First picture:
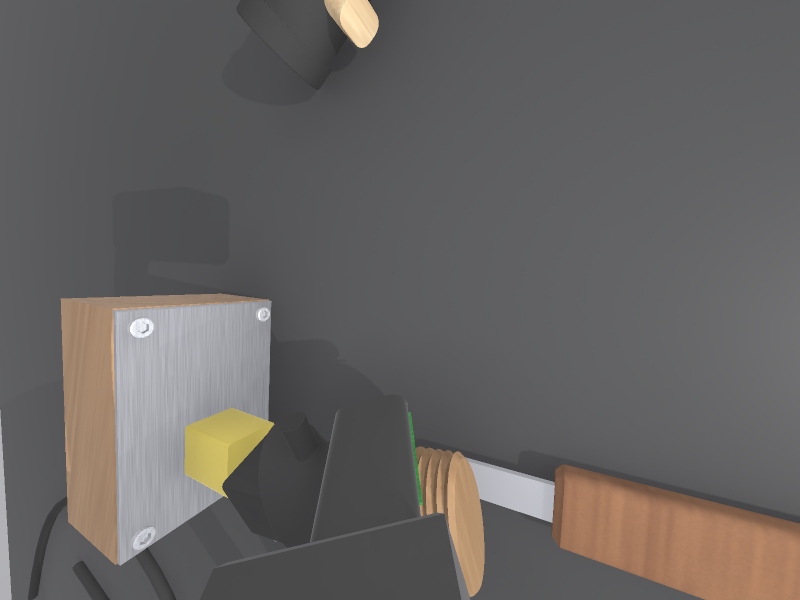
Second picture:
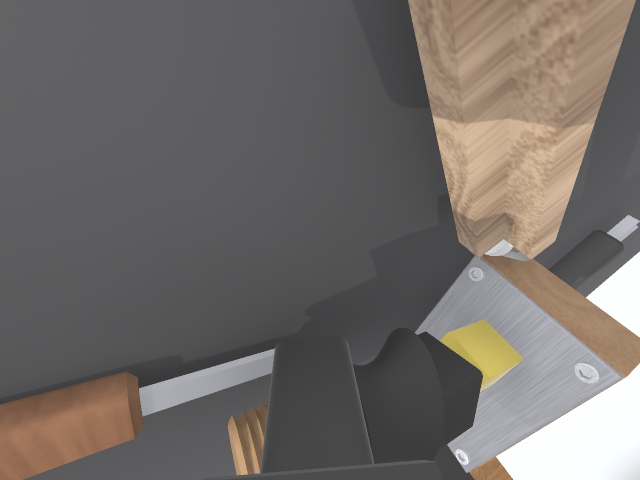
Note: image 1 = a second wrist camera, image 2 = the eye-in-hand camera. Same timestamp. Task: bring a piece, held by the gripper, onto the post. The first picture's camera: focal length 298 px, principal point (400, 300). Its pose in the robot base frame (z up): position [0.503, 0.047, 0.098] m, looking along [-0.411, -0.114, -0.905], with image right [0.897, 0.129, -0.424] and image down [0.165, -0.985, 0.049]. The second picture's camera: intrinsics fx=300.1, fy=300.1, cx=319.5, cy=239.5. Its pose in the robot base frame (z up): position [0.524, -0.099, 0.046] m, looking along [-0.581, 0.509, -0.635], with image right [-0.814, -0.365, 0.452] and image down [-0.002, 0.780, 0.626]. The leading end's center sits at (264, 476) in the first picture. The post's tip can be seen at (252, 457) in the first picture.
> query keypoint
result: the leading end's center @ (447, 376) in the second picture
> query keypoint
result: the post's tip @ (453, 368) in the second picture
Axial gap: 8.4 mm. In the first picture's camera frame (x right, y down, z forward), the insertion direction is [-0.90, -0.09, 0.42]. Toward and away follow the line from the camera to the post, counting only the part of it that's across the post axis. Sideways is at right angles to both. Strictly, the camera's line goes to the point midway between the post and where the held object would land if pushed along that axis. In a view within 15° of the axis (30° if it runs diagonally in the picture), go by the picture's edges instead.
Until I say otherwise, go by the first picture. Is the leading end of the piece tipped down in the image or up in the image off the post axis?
Down
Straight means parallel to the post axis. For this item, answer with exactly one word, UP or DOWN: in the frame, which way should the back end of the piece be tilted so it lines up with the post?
DOWN
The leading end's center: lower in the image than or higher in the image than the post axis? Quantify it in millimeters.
3 mm lower
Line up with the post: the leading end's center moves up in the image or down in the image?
Up
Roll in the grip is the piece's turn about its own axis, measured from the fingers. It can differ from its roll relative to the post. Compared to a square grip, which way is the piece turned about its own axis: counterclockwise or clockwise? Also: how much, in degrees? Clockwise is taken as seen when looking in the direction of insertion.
0.0°
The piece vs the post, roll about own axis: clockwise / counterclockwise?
Counterclockwise
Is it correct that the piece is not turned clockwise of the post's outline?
Yes
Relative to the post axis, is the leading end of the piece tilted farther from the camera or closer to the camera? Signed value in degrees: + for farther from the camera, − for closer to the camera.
7.0
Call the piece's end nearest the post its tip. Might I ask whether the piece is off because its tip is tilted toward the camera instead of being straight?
No
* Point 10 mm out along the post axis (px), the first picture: (273, 467)
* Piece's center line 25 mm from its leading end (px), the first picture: (323, 490)
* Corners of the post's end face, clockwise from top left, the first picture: (227, 445), (274, 421), (273, 468), (227, 500)
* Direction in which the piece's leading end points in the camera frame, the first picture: [-0.90, 0.09, 0.42]
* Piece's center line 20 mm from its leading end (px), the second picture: (401, 401)
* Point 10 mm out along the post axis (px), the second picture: (435, 376)
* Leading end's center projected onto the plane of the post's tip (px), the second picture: (462, 369)
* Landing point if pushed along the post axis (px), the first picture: (247, 468)
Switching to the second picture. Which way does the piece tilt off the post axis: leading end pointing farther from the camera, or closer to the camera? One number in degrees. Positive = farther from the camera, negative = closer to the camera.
-9.9
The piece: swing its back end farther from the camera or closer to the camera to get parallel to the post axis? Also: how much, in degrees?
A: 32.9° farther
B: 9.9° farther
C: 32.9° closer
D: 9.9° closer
D
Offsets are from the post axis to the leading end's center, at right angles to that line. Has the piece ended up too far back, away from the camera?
No
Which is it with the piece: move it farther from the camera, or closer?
Move it farther from the camera, 3 mm.
